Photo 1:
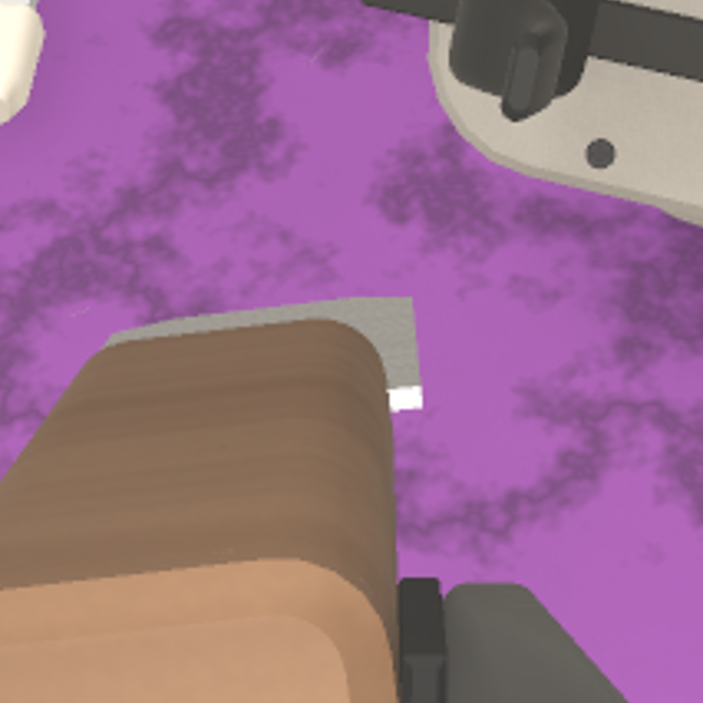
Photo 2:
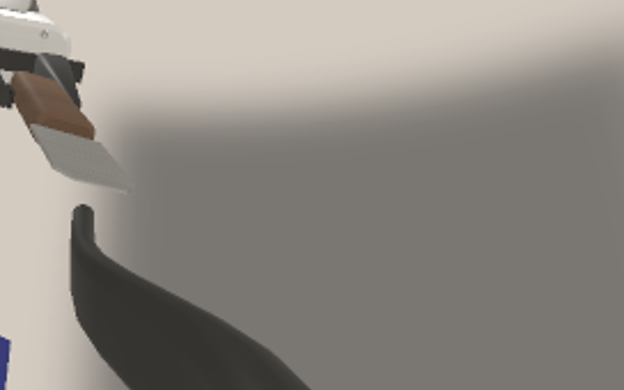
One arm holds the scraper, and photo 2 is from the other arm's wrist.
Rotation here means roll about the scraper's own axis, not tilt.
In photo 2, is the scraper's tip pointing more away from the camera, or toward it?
Toward
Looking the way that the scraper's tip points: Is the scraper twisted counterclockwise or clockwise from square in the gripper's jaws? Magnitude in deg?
Counterclockwise, 7°
